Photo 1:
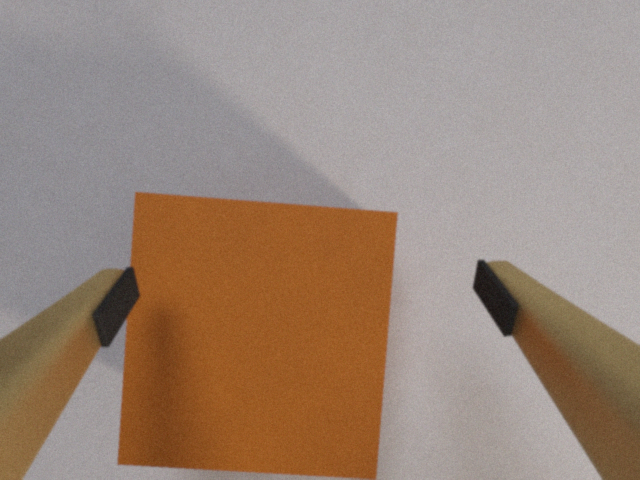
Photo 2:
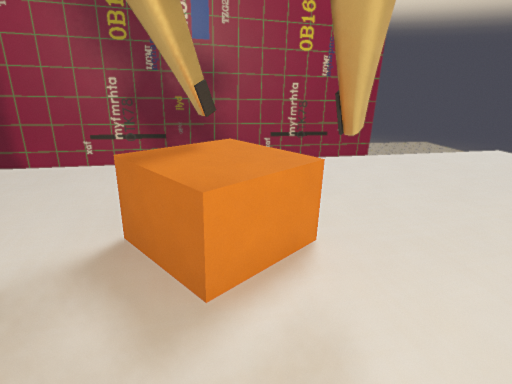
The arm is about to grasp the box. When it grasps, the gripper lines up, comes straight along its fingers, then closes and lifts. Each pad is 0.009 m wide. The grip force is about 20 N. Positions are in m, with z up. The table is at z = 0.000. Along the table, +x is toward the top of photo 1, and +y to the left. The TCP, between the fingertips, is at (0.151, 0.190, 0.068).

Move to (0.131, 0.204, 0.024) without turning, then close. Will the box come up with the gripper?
Yes.

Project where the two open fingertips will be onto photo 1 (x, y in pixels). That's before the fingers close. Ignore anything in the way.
(146, 320) and (385, 314)

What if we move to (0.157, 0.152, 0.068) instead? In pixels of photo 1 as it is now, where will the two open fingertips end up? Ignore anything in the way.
(291, 254) and (621, 248)

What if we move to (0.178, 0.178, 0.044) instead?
(205, 182) and (481, 178)

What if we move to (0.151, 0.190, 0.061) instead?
(147, 277) and (464, 270)

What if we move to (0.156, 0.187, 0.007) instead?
(206, 248) and (421, 243)

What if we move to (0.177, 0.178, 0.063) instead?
(191, 179) and (511, 174)

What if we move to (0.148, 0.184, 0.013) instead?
(211, 270) and (432, 265)

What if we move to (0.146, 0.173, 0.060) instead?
(212, 294) and (521, 287)
